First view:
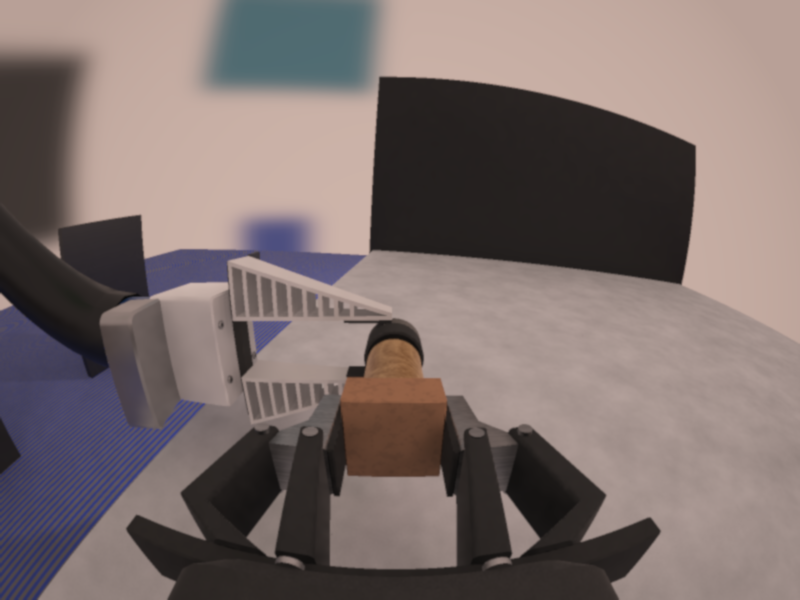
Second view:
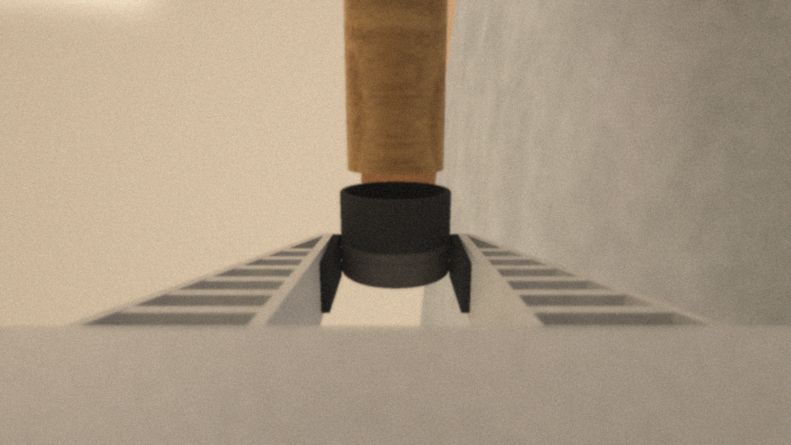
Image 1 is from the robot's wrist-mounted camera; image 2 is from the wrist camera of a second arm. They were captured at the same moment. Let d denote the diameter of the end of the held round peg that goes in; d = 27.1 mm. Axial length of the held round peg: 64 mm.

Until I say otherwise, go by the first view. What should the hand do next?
It's lined up and straight, so push it straight in.
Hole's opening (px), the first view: (393, 359)
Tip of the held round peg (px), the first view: (393, 364)
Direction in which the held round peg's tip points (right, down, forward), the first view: [-0.02, -0.22, 0.98]
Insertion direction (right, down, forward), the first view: [-0.02, -0.22, 0.98]
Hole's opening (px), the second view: (395, 189)
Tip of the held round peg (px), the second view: (395, 168)
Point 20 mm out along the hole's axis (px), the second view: (395, 118)
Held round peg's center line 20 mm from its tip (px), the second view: (395, 95)
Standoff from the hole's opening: 6.1 mm
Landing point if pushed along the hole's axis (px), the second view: (395, 189)
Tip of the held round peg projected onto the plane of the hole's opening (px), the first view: (393, 359)
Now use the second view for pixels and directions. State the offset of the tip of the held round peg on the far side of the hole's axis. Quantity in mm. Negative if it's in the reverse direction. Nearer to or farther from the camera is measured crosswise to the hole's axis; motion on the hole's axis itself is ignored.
0.0
